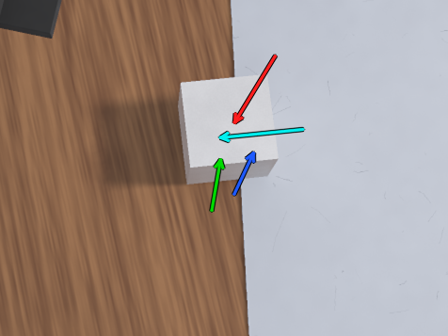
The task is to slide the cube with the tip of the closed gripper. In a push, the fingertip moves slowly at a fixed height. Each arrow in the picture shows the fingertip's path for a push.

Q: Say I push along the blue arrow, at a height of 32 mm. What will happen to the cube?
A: It slides, and turns counterclockwise by about 10° (seen from above).

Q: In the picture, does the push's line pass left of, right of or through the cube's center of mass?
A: Right of it
